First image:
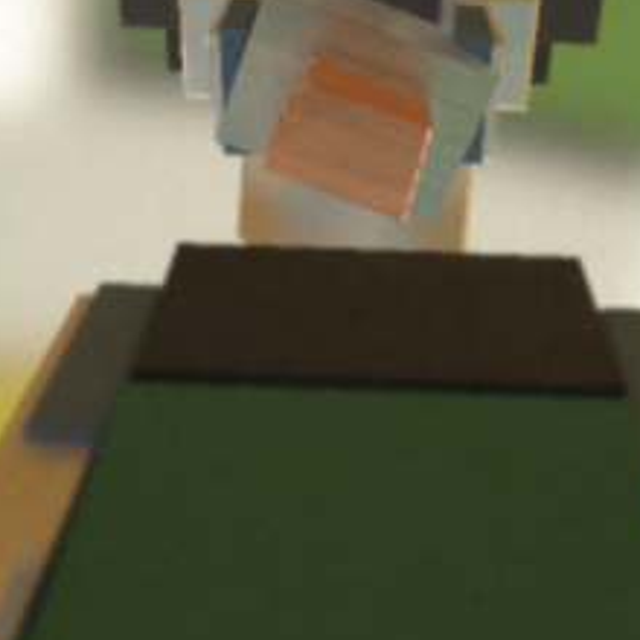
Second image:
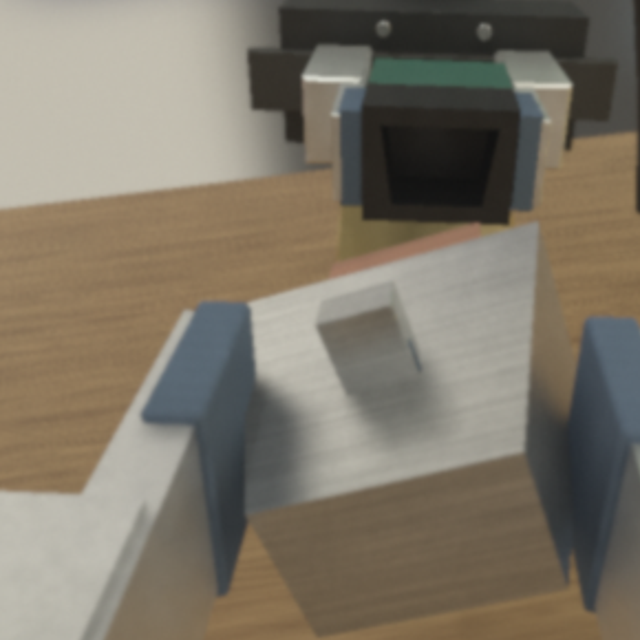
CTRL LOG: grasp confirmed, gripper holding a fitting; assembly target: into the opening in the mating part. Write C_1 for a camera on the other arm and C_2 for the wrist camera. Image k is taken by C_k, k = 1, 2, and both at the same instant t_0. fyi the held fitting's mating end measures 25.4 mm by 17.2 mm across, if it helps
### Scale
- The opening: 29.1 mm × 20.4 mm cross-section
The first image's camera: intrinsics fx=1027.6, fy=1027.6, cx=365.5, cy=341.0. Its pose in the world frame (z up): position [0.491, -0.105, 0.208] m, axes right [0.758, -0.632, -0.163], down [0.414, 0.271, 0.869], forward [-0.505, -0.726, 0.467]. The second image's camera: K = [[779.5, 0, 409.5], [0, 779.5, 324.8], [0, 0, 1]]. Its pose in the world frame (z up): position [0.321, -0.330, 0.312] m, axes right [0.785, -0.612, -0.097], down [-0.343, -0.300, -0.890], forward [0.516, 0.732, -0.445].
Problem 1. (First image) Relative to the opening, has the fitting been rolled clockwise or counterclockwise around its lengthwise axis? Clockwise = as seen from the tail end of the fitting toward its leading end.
Counterclockwise
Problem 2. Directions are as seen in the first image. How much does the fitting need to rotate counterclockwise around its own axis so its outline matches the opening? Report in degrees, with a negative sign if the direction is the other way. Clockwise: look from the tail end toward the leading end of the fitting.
-19.7
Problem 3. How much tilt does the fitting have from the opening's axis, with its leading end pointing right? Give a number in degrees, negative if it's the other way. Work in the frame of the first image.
0.0
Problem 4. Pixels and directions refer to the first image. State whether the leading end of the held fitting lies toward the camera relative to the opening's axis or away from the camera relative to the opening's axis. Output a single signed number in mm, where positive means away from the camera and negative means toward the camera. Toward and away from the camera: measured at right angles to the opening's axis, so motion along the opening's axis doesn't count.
+3.4
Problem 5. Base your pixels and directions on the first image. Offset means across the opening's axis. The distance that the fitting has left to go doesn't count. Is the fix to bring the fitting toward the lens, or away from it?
Toward the lens, 3.4 mm.
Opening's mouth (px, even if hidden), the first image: (372, 377)
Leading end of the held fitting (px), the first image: (353, 153)
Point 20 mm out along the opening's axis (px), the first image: (373, 283)
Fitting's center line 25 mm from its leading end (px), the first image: (355, 101)
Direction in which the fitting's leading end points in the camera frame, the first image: [-0.01, 0.53, -0.85]
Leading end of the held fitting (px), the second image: (420, 284)
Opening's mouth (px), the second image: (438, 167)
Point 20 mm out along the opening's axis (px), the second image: (438, 197)
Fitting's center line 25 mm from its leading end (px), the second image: (417, 366)
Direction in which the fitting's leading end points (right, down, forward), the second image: [0.03, -0.51, 0.86]
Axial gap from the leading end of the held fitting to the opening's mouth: 69.0 mm
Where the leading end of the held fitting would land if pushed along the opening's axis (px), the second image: (425, 154)
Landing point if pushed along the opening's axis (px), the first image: (339, 403)
